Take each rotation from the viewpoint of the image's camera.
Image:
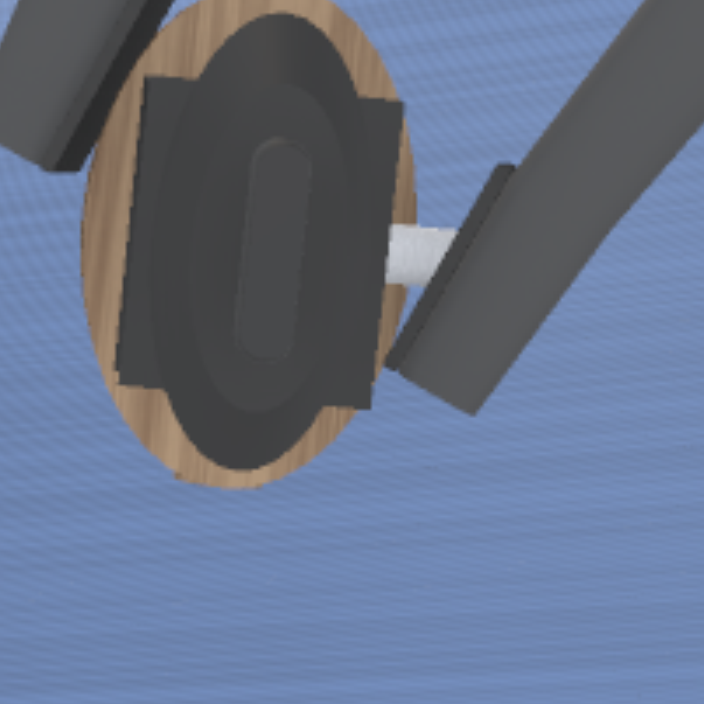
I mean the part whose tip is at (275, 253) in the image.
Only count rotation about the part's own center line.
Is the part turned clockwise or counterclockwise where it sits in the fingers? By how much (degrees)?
counterclockwise, 24°

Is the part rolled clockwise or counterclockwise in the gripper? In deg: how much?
counterclockwise, 24°
